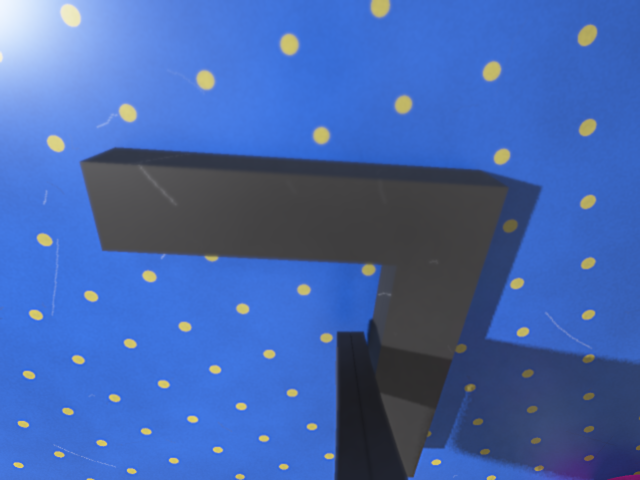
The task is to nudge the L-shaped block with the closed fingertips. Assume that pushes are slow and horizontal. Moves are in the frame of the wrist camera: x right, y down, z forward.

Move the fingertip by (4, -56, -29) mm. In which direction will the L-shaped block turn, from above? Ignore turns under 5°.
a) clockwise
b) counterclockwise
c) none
c
